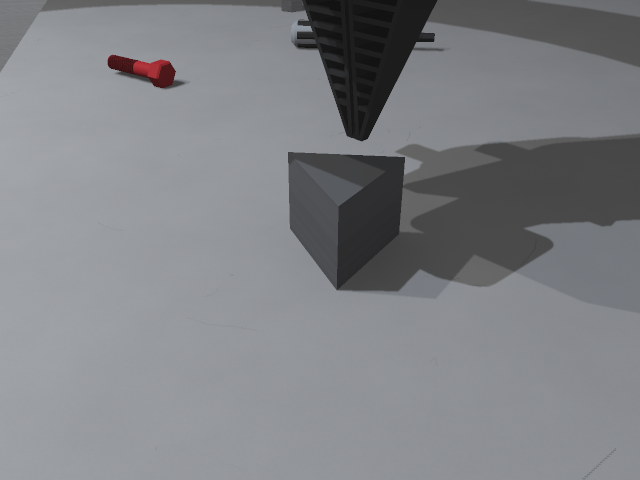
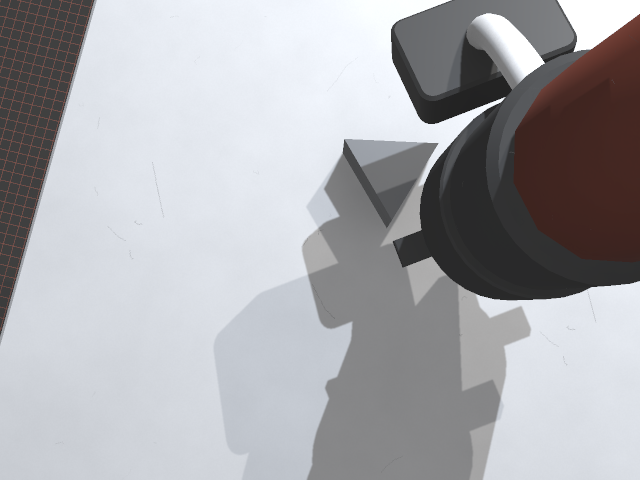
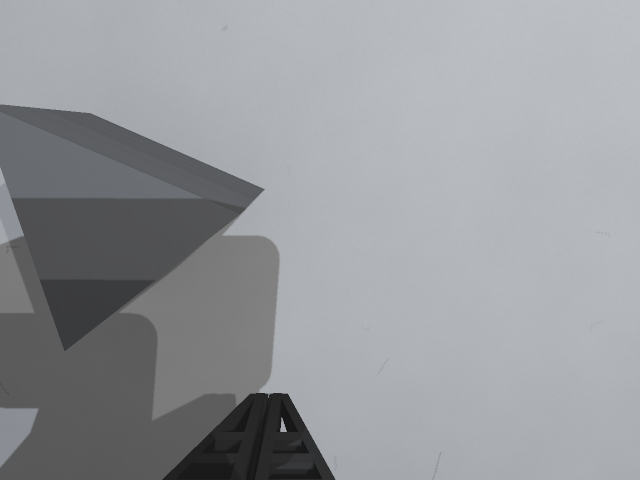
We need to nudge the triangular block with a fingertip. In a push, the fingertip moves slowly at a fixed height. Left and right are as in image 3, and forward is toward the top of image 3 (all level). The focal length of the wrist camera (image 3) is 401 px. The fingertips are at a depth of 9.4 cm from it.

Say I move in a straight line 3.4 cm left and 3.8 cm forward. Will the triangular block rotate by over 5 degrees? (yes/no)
yes
